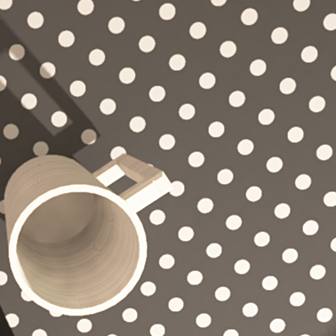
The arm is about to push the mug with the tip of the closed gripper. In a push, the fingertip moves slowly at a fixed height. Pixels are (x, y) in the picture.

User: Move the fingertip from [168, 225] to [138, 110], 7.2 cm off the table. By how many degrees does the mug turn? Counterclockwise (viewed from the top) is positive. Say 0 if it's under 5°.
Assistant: 30
